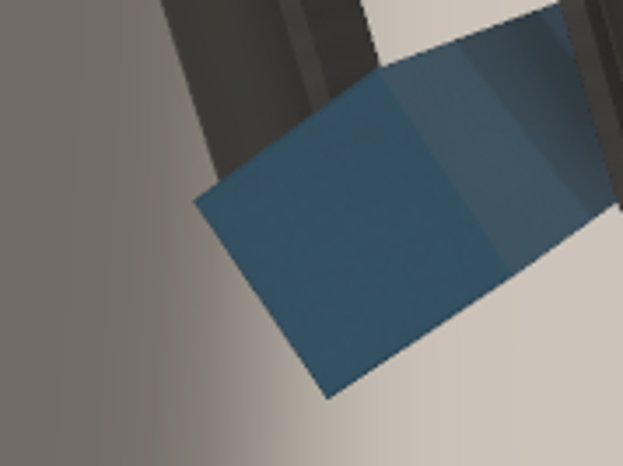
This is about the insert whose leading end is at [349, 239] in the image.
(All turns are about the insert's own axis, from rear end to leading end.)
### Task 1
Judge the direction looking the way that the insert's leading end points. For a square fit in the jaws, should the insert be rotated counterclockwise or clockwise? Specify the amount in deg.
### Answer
counterclockwise, 17.8 degrees

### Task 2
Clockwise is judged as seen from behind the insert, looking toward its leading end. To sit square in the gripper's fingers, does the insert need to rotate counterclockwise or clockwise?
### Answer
counterclockwise

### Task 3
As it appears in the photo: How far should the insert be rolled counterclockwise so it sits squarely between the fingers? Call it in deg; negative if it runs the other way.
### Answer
-17.8

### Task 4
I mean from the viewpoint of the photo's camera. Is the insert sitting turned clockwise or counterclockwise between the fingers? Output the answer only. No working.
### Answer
counterclockwise
